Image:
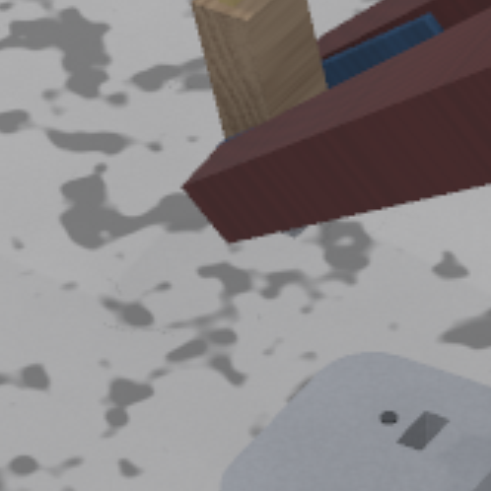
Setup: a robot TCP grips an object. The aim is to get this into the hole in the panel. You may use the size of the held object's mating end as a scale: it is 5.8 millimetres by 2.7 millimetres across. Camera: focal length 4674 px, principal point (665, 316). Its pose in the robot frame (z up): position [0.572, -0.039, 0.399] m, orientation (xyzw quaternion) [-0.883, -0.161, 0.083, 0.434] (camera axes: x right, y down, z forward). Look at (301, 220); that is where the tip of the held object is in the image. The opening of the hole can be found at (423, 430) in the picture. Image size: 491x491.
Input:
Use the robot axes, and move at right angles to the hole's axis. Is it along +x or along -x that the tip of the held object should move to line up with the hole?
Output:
+x

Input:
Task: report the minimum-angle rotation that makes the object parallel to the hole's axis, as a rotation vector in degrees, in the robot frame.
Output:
[-5, 6, 0]
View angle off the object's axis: 52.4°
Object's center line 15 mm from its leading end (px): (276, 113)
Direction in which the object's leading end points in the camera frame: [0.14, 0.76, 0.64]
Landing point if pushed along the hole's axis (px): (314, 415)

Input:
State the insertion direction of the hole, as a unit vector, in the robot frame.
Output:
[0.00, 0.00, -1.00]
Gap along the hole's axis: 28 mm

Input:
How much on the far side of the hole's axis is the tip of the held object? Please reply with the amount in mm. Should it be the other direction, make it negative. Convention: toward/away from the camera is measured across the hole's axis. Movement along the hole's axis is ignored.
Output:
4

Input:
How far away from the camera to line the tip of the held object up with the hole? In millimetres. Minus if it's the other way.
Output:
-4

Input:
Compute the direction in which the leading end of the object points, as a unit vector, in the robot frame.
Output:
[0.11, 0.09, -0.99]

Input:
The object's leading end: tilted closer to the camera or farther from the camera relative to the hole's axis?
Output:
Farther
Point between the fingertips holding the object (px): (266, 142)
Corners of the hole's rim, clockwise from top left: (424, 410), (450, 419), (421, 451), (395, 442)
